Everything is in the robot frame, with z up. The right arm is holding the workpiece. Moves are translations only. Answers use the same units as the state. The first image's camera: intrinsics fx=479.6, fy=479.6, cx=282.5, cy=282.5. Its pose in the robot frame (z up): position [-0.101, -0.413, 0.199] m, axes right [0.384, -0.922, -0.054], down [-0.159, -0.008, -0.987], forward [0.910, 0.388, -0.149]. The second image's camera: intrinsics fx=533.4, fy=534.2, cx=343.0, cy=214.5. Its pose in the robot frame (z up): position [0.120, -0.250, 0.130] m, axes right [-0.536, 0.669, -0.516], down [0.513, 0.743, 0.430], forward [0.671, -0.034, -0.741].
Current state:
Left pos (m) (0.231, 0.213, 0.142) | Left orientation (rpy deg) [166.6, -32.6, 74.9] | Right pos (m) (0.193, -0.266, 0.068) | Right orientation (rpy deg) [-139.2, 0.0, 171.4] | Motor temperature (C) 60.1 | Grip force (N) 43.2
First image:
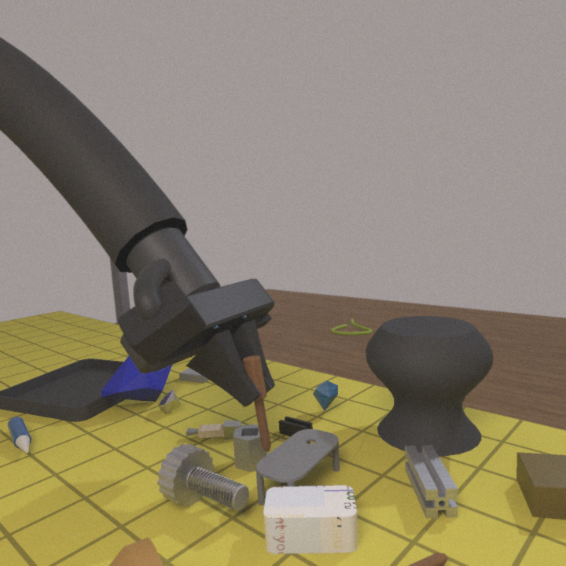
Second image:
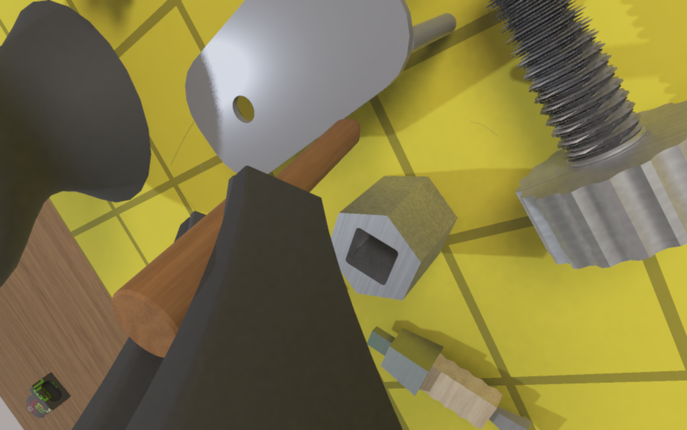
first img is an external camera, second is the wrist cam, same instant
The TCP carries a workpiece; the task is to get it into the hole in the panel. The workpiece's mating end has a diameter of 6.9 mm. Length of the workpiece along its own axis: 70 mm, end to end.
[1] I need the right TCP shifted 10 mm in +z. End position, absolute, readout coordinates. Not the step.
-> (0.193, -0.266, 0.078)
